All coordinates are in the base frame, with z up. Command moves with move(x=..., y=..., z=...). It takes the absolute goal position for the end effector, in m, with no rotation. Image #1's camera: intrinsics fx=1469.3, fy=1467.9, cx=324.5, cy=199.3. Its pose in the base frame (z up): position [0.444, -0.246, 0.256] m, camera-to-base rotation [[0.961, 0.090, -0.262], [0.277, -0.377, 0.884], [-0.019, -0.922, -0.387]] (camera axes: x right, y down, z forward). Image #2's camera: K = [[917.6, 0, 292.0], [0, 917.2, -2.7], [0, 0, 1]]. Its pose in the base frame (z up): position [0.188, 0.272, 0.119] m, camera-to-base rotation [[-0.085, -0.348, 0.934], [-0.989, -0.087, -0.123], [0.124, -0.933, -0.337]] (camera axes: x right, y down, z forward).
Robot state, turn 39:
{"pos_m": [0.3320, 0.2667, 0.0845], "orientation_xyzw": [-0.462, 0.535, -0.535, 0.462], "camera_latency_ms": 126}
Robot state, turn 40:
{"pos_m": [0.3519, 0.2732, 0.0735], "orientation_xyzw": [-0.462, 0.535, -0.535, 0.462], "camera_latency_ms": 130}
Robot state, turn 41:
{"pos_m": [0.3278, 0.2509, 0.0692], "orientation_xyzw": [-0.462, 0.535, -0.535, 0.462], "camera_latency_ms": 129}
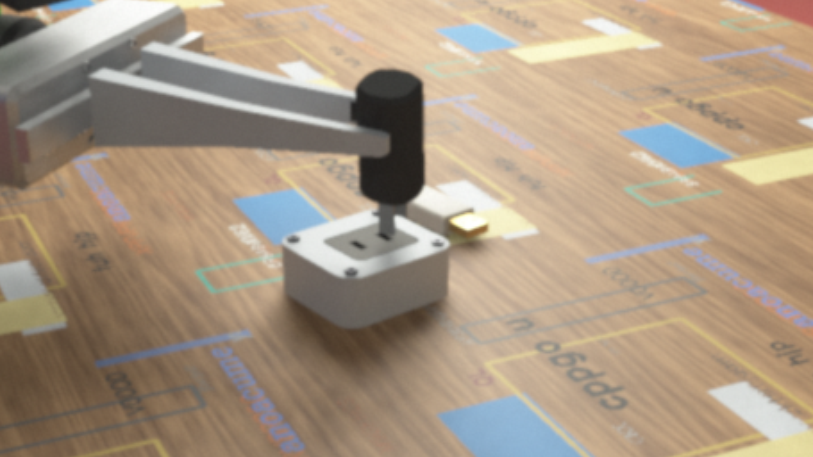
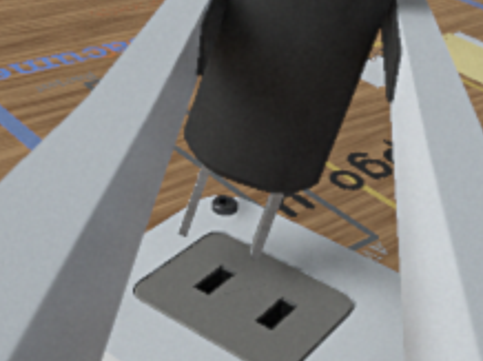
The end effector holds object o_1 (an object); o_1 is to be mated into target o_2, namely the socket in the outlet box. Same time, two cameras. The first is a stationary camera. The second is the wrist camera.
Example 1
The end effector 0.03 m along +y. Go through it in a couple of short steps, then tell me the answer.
Now at [0.3278, 0.2509, 0.0692]
Move by [0.0000, 0.0300, 0.0000]
x: 0.3278 + 0.0000 = 0.3278
y: 0.2509 + 0.0300 = 0.2809
z: 0.0692 + 0.0000 = 0.0692
So: move(x=0.3278, y=0.2809, z=0.0692)

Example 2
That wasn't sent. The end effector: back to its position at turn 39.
move(x=0.3320, y=0.2667, z=0.0845)
